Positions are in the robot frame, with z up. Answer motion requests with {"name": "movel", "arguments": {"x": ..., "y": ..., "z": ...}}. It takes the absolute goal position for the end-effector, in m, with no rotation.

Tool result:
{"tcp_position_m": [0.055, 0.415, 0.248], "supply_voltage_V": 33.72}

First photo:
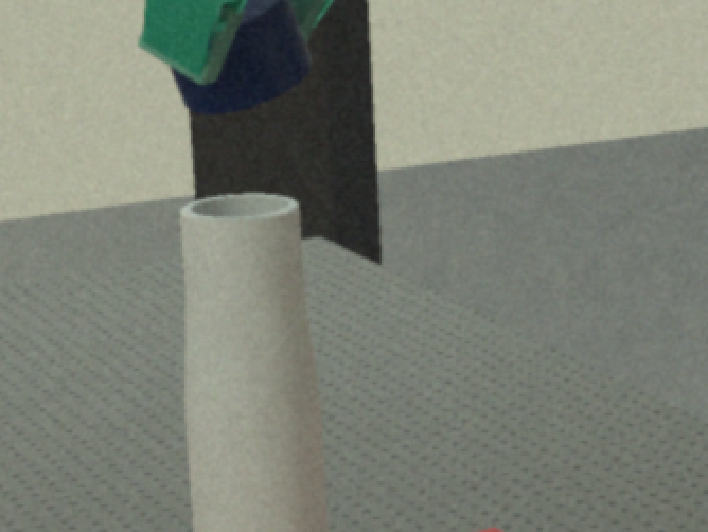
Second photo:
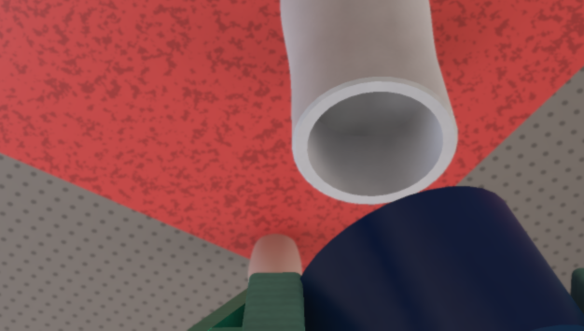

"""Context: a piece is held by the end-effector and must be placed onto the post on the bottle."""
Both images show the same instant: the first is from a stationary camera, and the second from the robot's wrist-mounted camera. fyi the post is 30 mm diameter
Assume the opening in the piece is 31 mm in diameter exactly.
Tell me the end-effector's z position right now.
0.248 m
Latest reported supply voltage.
33.72 V
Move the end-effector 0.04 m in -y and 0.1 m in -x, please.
{"name": "movel", "arguments": {"x": -0.045, "y": 0.375, "z": 0.248}}
